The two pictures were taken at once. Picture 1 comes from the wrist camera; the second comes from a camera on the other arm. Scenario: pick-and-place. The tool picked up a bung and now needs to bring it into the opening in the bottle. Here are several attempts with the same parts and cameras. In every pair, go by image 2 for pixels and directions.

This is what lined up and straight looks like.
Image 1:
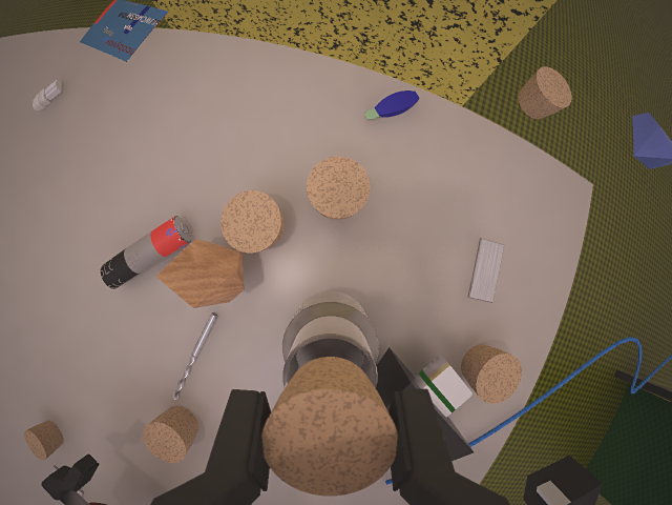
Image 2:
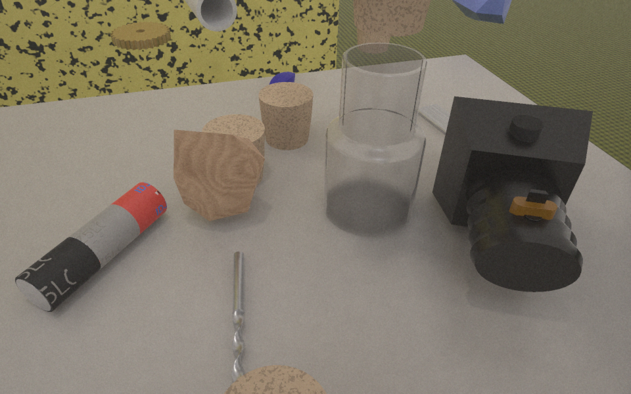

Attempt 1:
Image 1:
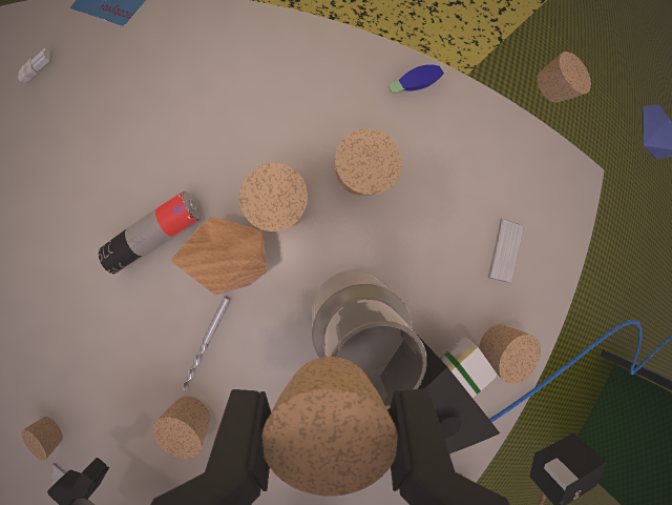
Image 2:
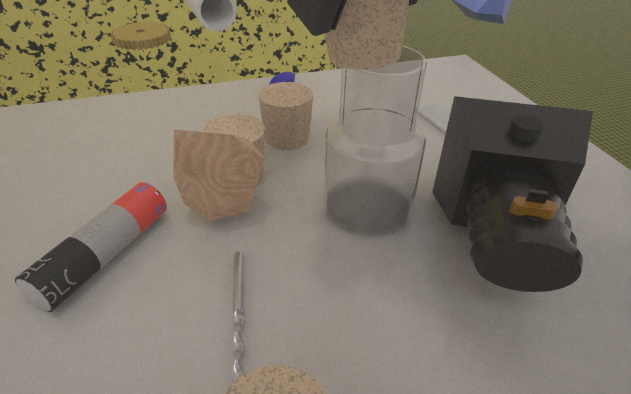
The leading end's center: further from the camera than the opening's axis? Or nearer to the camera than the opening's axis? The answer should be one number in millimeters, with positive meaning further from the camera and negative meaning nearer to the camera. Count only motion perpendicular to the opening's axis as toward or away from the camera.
-15
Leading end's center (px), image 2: (364, 55)
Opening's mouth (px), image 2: (384, 57)
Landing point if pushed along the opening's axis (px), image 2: (362, 72)
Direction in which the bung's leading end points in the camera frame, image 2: [0.07, 0.79, 0.60]

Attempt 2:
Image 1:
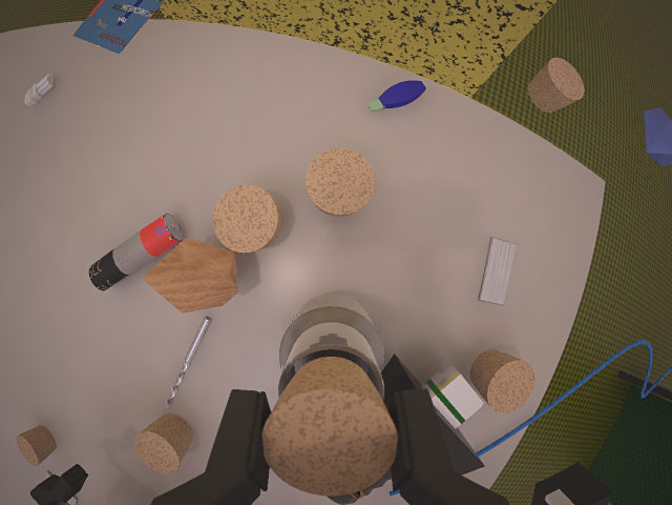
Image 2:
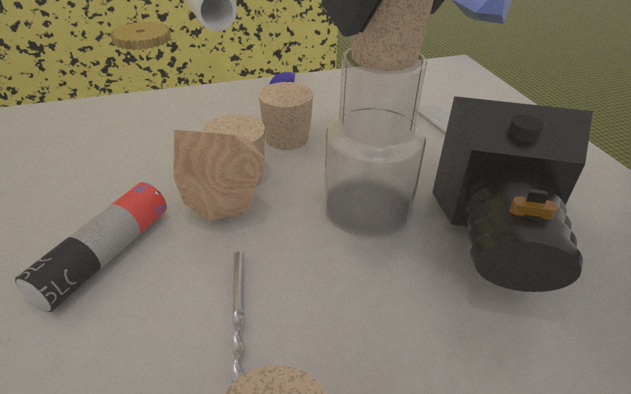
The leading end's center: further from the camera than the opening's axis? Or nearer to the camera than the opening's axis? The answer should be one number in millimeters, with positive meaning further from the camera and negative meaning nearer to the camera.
0
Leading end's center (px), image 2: (384, 57)
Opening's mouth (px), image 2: (384, 57)
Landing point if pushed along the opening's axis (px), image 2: (384, 57)
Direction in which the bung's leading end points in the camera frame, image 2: [-0.01, 0.77, 0.64]

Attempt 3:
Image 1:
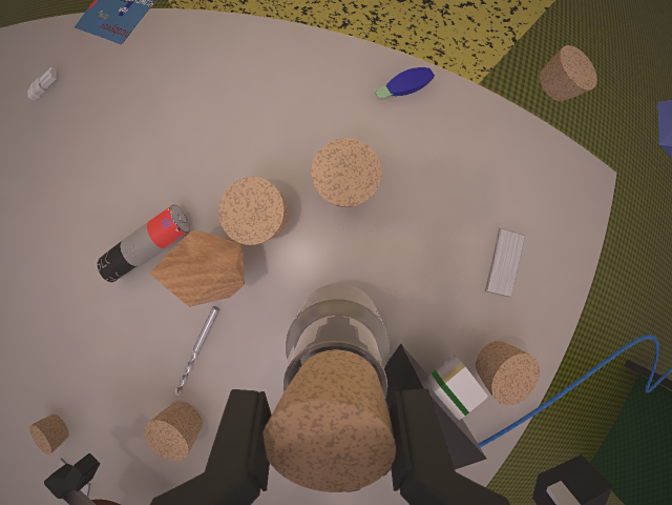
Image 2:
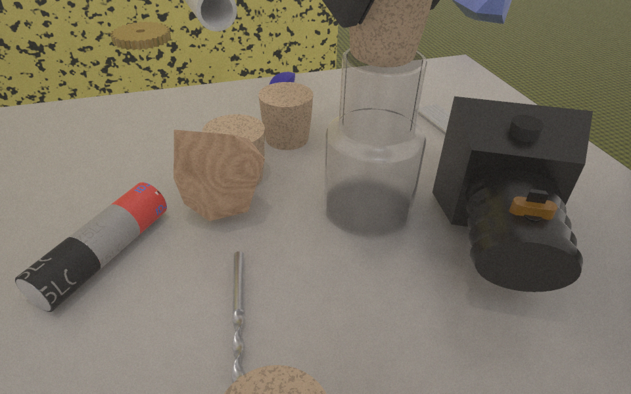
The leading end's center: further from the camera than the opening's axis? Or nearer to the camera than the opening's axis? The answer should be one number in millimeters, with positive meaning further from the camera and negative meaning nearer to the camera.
2
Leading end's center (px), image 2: (382, 50)
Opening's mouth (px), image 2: (384, 57)
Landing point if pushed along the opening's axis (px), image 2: (382, 55)
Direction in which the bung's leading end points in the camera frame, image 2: [-0.03, 0.70, 0.71]
